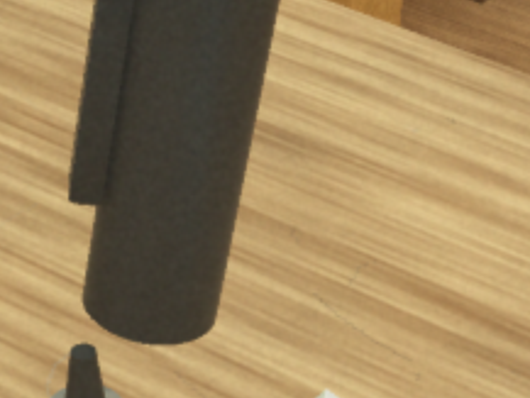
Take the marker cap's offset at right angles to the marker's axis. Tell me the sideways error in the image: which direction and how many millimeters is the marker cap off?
Right, 5.2 mm
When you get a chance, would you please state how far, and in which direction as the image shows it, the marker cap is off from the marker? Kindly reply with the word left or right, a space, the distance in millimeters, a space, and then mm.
right 5.2 mm
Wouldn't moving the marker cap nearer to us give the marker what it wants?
Yes
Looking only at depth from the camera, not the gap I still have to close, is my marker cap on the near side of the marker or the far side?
It's on the far side.
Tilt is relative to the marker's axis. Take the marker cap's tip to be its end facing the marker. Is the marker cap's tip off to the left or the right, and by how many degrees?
The left, 9°
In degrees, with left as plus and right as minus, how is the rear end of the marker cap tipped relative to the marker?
-9°
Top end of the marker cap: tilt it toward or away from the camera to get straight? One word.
toward
